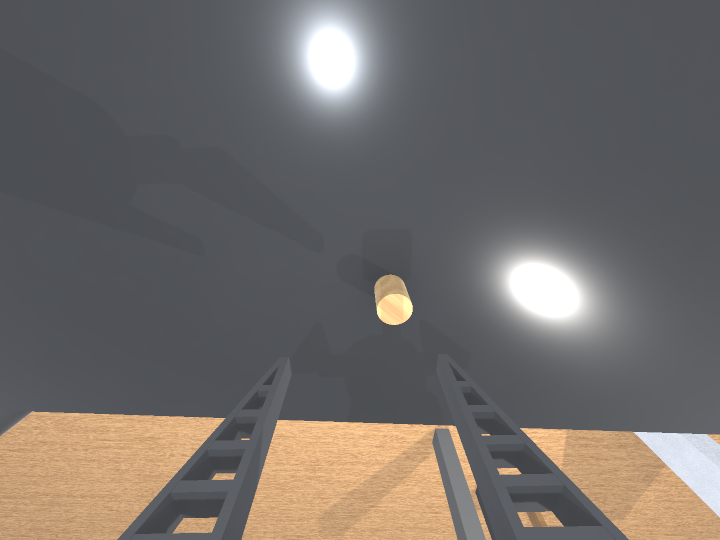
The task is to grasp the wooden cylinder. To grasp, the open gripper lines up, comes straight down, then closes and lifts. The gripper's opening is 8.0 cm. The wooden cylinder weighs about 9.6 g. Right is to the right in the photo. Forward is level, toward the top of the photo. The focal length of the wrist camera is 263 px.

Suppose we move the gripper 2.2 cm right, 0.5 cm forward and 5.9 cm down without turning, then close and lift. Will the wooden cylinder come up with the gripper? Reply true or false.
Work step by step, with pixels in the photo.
Open fingertips: (337, 303) and (445, 301)
Their height above the table: 2.0 cm
Way in: clear.
The fingers overlap it by 1.3 cm from their tips.
Width at the pads: 2.4 cm
Once gripped, the pads press on it head-on.
Weight: about 9.6 g
Center of mass: (392, 298), 0.1 cm horizontally from the middle of where it's gripped
The pads can hold that.
Answer: true
